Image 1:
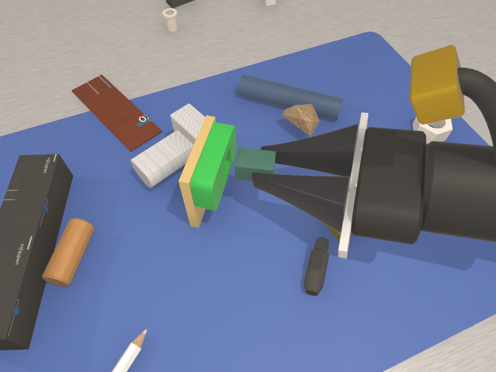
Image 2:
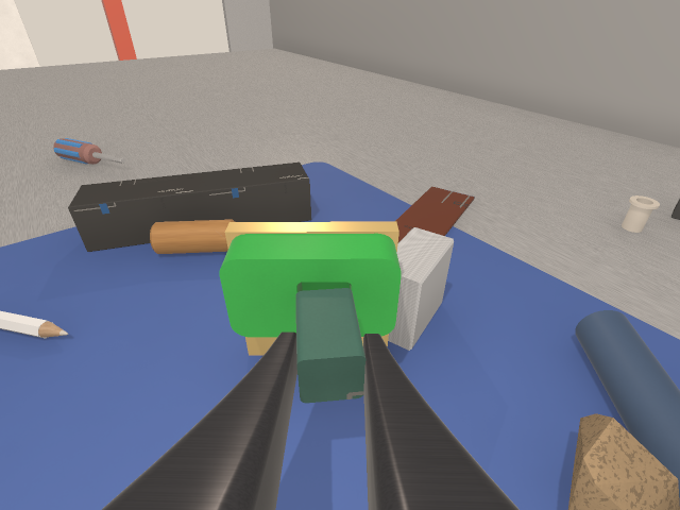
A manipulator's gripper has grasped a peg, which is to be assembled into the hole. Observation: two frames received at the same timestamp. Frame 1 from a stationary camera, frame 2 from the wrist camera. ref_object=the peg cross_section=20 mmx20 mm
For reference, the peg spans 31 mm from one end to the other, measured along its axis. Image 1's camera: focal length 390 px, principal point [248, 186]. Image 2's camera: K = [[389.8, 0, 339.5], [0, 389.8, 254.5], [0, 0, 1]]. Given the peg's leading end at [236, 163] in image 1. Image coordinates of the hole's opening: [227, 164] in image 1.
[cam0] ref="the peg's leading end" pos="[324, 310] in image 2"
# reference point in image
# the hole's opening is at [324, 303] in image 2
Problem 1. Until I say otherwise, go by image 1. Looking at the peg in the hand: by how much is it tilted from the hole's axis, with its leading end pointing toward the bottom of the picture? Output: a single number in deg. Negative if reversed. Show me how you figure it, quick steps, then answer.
Leading end at [236, 163]
30 mm back along its center line: [273, 167]
If it were straight, that would be at [272, 170]
The difference has a component of 2.9 px toward the top of the picture
At about 1.23 px/mm, that's 2.9 / 1.23 = 2.4 mm
Its tail end leans asin(2.4 / 30) = 5° that way, so its leading end points toward the bottom of the picture
Final answer: 5
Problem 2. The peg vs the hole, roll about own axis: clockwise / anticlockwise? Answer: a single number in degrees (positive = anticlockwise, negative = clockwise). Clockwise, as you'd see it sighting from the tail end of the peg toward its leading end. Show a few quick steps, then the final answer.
Across its leading end, its midline runs from [234, 173] to [238, 153]
Matched to the hole, that would run from [234, 173] to [238, 153]
So it's rolled about 0°
Final answer: 0
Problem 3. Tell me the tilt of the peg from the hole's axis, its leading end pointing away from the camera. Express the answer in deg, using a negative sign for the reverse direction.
-3
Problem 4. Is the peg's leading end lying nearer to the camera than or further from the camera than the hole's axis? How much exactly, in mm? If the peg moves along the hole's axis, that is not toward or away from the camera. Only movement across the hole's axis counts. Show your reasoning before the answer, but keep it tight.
Image 1: leading end at [236, 163], hole at [227, 164]
Image 2: leading end at [324, 310], hole at [324, 303]
Let g be the gap along the axis, d the offset away from image 1's camera, and s the offset downward in image 1
s ≈ -2.4 mm
In image 1 it looks 7.6 mm out along the axis: 0.98 g + 0.2 d = 7.6
In image 2 it looks 0.1 mm across the axis (right is positive): 0.62 d - 0.79 s = 0.1
Solving: g = 8.3 mm, d = -2.9 mm
Final answer: nearer, 2.9 mm
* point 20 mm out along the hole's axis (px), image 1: [250, 168]
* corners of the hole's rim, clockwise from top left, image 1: [229, 147], [230, 162], [224, 180], [223, 166]
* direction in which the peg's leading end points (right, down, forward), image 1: [-0.99, -0.12, 0.08]
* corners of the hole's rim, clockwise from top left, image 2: [297, 282], [351, 282], [350, 322], [300, 322]
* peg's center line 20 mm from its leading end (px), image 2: [329, 352]
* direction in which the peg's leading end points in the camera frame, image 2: [-0.10, -0.56, 0.82]
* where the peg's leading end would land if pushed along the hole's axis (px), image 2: [325, 295]
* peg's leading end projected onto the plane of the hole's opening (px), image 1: [227, 161]
